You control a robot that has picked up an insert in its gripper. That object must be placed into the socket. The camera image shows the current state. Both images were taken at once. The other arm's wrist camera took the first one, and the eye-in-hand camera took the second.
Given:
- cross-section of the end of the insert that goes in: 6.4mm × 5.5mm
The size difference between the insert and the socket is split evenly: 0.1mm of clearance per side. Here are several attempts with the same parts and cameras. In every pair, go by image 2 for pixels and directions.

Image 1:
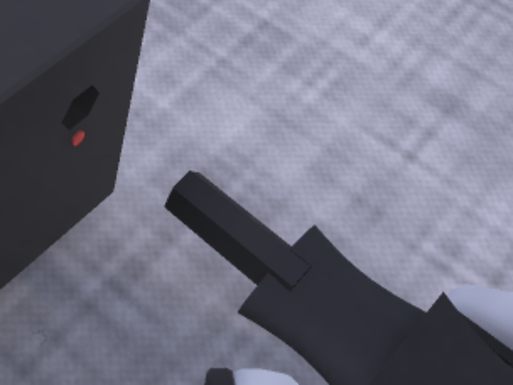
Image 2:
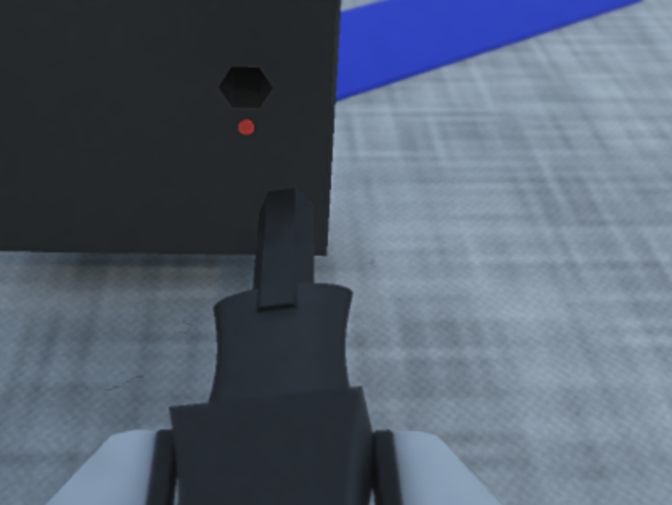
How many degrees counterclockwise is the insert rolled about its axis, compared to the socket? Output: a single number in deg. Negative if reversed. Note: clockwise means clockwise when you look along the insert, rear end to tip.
12
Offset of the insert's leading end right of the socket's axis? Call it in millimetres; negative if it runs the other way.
5.5
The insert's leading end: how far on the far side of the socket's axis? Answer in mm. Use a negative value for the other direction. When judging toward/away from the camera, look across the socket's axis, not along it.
7.9

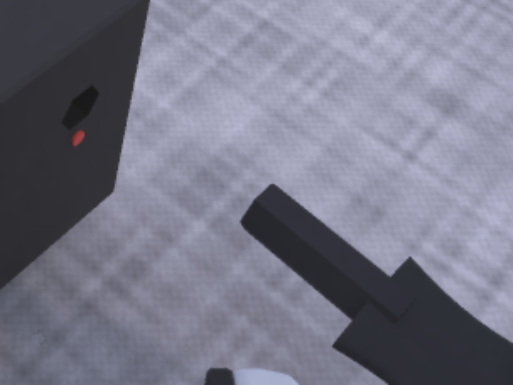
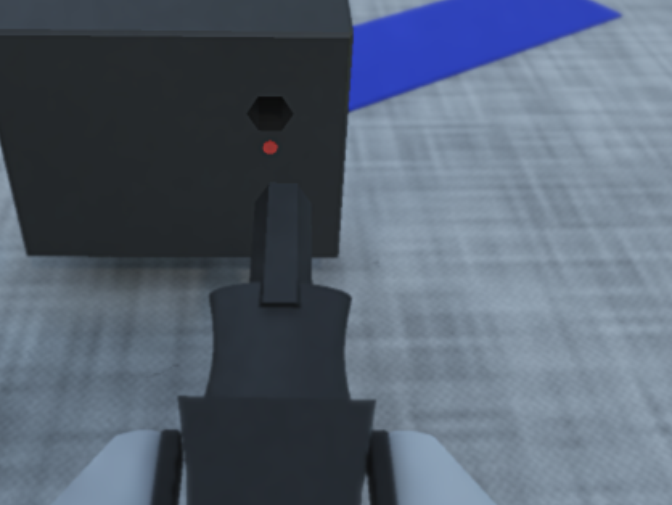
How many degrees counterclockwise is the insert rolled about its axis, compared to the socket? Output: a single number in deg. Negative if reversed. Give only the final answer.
0
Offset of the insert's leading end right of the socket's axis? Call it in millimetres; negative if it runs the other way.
1.7
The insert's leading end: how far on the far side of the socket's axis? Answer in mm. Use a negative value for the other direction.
-3.8

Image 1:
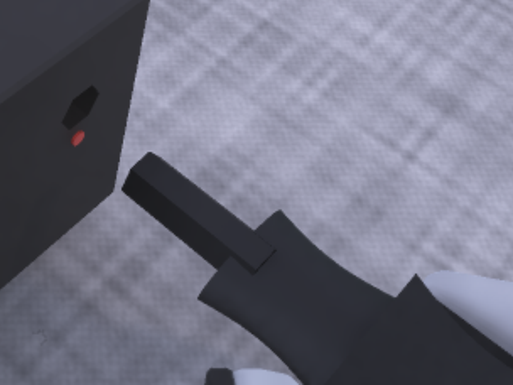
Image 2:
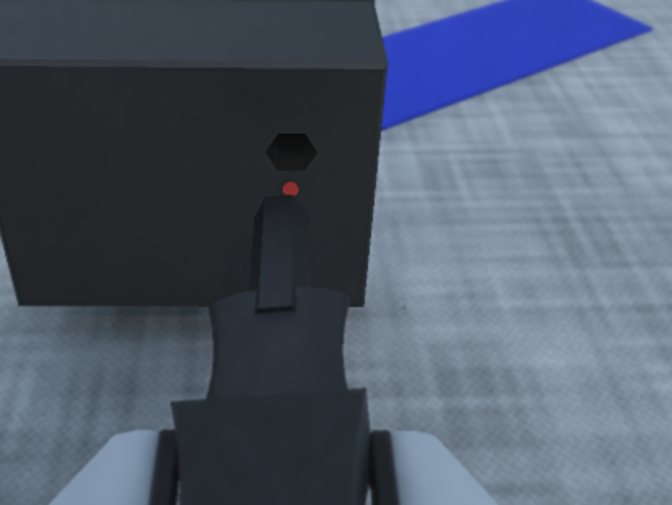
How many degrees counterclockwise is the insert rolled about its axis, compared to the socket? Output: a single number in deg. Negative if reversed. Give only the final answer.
8
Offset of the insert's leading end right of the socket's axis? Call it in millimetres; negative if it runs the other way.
-1.2
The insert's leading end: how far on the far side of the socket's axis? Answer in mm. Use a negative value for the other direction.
1.0

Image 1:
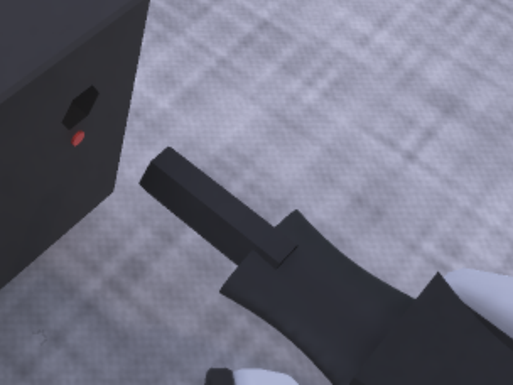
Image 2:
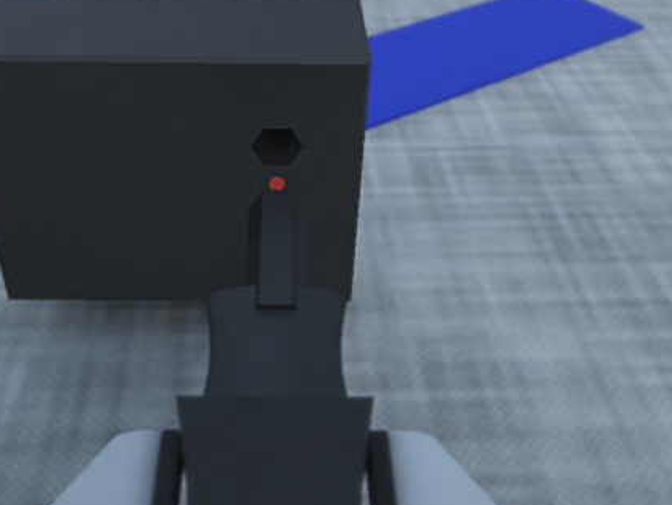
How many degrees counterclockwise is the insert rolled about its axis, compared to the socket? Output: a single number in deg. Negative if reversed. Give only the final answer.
0
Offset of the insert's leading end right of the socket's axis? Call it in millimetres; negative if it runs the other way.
0.0
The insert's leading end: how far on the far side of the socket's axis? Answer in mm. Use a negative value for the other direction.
0.0

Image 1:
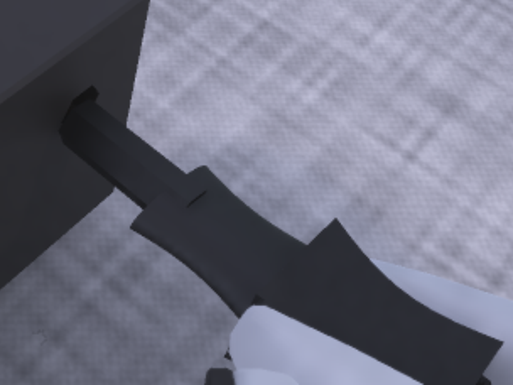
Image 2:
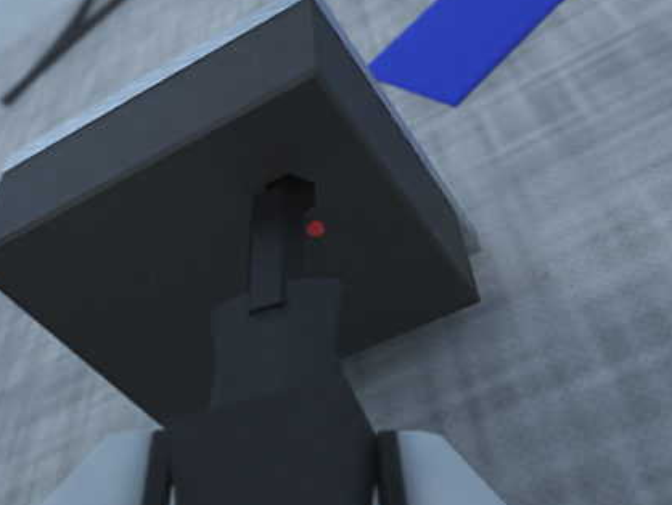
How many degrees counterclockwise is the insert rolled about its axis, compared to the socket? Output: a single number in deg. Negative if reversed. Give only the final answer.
-12
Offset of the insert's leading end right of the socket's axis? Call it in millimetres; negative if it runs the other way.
-1.6
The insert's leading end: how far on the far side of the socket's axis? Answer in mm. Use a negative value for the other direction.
1.0
